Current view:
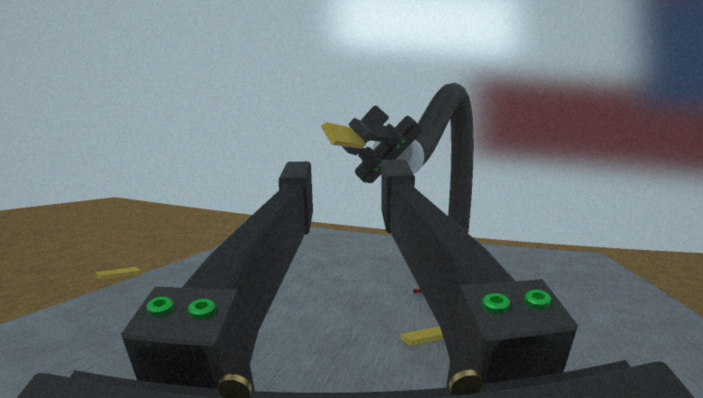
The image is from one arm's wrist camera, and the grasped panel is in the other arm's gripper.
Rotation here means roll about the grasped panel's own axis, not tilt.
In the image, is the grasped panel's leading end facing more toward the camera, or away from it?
toward
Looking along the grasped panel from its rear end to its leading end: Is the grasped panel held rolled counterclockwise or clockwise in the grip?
counterclockwise
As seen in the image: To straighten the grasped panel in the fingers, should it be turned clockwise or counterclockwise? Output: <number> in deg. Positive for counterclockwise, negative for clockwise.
13
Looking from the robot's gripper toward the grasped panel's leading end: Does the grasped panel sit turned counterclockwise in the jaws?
yes
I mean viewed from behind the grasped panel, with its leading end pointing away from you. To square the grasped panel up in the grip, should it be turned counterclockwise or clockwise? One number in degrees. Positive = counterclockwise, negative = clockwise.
-13
